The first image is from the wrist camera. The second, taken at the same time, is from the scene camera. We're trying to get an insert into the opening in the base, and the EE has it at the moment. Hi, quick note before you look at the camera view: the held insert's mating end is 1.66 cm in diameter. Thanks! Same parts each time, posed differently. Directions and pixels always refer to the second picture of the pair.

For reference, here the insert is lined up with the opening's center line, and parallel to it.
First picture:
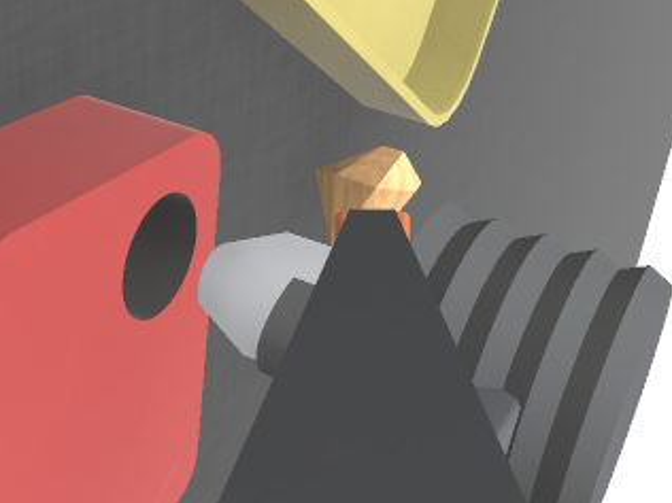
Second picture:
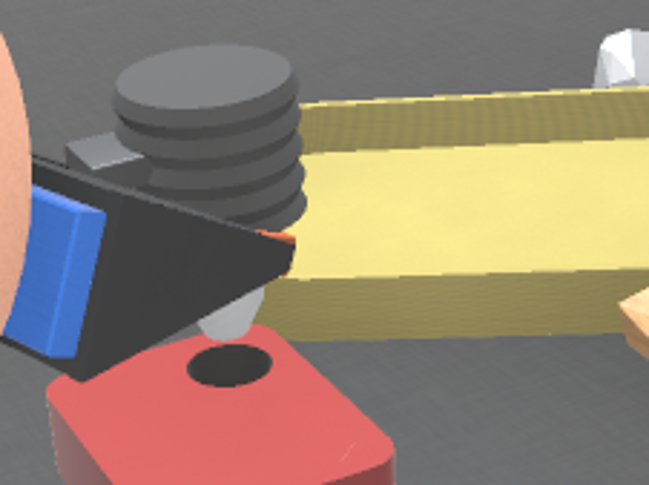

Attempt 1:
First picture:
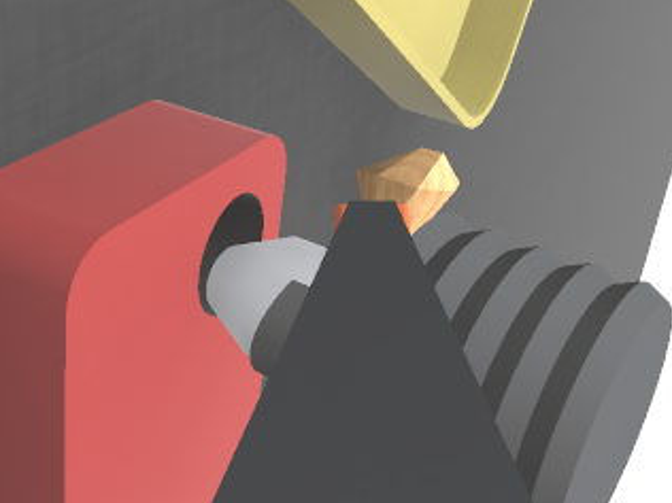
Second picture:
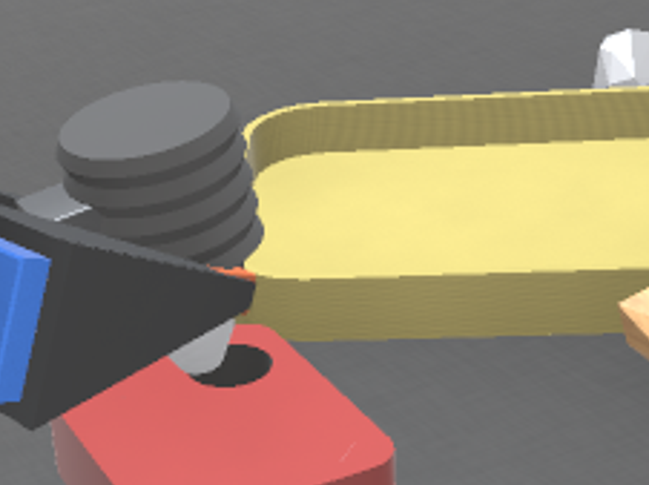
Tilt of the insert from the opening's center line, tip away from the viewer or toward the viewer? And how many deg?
2° away
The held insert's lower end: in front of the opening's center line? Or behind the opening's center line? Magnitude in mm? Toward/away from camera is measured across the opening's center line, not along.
2.2 mm in front

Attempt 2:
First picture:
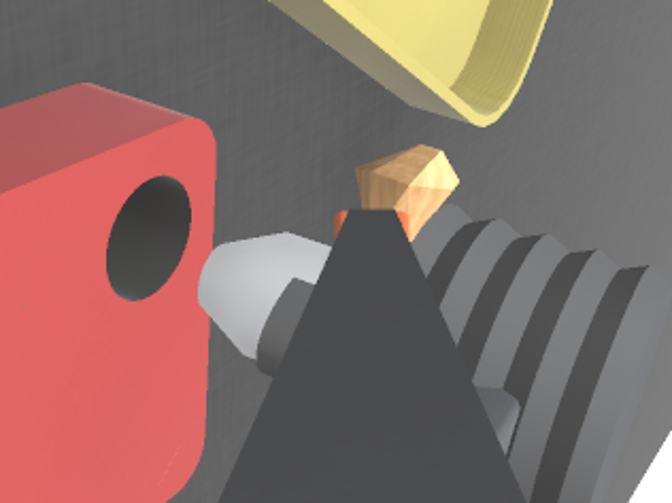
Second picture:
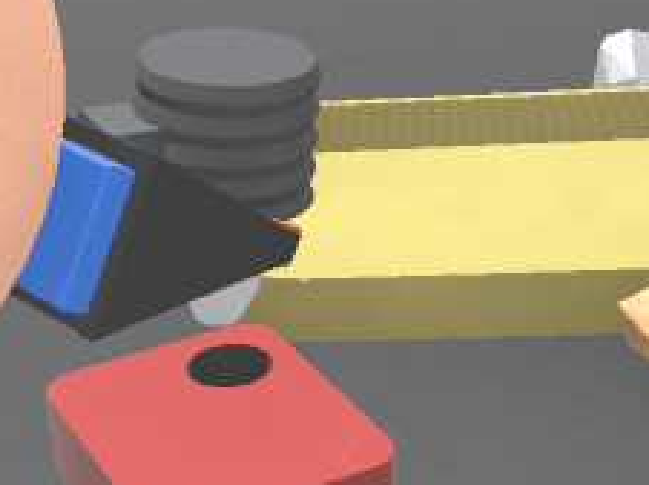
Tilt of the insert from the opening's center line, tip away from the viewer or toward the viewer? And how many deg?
1° toward
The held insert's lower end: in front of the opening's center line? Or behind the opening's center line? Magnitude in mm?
1.2 mm in front

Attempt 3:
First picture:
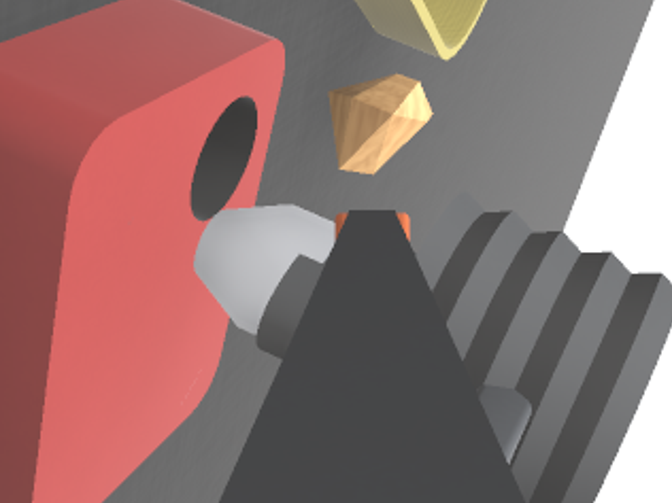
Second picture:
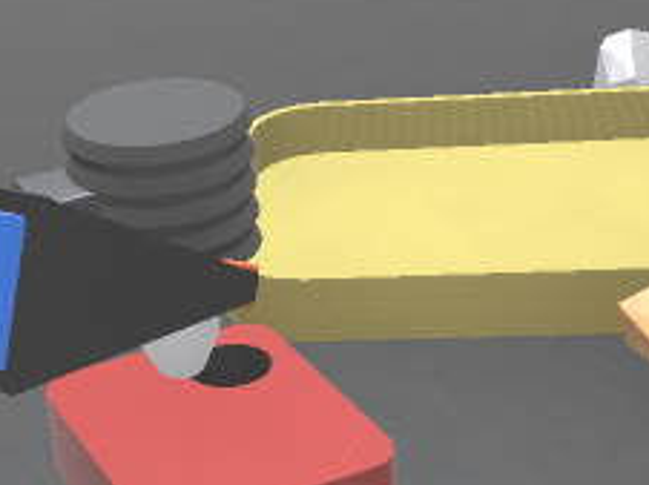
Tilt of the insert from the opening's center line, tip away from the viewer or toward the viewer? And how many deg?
0°
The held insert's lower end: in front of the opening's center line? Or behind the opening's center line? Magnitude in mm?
9.1 mm in front

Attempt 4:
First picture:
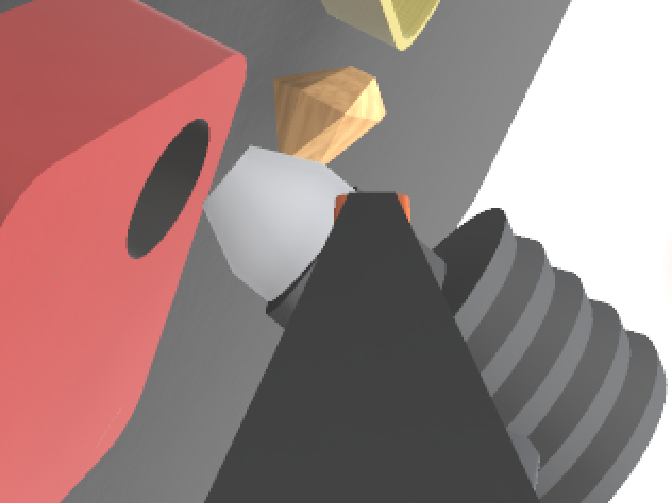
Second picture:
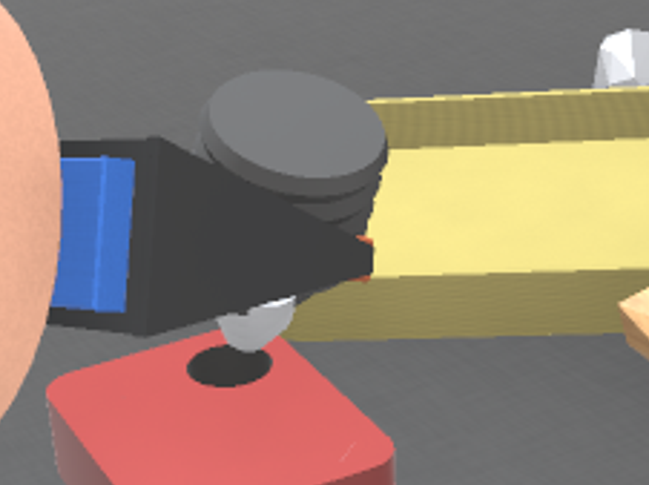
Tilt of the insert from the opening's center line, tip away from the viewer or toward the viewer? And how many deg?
15° away
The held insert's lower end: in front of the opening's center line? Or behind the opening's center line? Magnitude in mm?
4.0 mm behind

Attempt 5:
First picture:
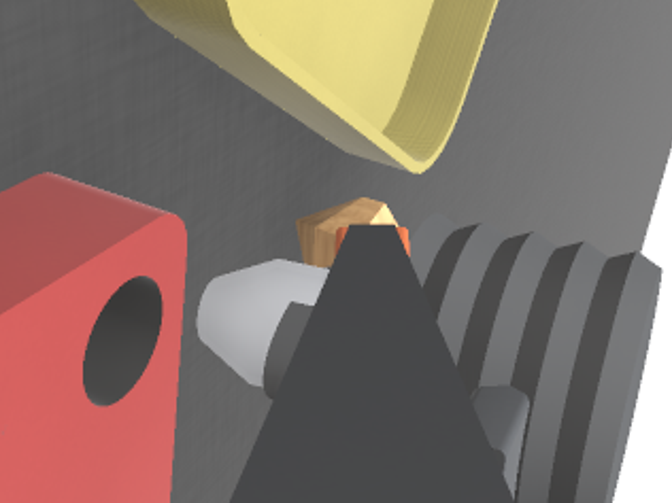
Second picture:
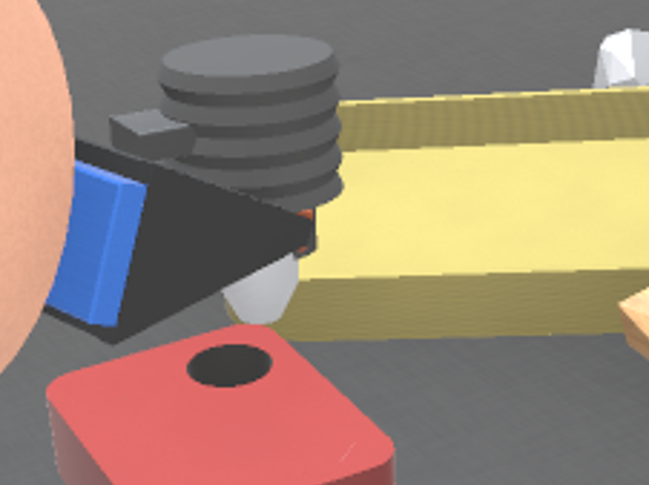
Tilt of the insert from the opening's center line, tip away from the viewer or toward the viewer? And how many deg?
6° toward
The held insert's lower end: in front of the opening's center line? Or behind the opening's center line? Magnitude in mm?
6.4 mm behind
